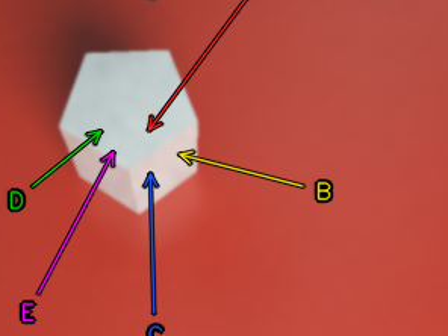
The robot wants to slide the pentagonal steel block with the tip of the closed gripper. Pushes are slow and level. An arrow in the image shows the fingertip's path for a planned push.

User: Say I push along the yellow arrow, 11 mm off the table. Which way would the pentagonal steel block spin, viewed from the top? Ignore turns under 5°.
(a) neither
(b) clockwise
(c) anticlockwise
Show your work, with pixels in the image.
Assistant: The push goes from (302, 186) to (180, 154).
In the image, it goes mostly left.
The center of mass is at (133, 131). Projected to the push's height, it's at (135, 143).
The push's line passes through the center of mass.
Pushing left, through the center of mass, slides it with almost no turn.
Answer: a
